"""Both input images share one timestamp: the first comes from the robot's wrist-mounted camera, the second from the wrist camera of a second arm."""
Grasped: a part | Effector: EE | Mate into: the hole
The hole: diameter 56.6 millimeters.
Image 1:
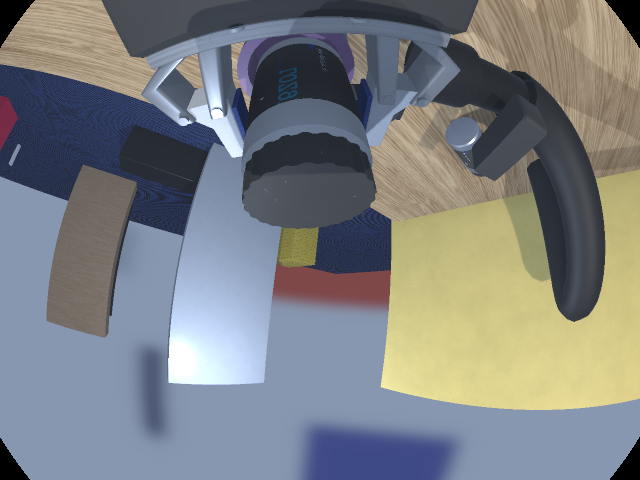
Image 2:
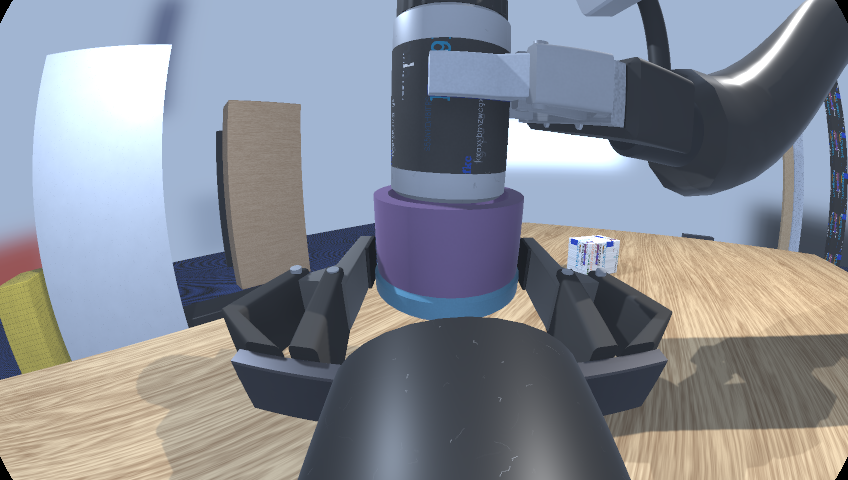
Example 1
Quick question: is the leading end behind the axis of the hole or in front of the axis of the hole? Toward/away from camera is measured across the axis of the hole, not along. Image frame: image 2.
in front
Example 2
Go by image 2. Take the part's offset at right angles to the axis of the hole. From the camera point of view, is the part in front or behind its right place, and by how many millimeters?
In front, 2.7 mm
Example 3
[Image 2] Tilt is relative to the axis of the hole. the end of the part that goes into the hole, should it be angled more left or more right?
right
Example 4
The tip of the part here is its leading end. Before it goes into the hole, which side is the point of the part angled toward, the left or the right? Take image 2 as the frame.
It's angled toward the left.
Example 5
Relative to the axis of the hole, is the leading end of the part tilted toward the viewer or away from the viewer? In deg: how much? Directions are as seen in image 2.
1° away
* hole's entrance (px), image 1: (295, 71)
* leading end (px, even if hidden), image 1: (300, 73)
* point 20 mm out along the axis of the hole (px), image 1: (295, 89)
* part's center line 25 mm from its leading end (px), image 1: (301, 96)
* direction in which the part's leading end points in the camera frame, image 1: [-0.09, -0.95, 0.31]
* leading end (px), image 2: (447, 190)
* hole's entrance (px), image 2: (448, 191)
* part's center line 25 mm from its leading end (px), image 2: (449, 135)
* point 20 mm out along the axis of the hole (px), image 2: (449, 148)
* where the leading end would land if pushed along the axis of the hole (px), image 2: (447, 192)
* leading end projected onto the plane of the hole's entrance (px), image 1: (300, 72)
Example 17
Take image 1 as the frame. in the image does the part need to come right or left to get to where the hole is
left
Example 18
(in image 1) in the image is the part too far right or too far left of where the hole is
too far right
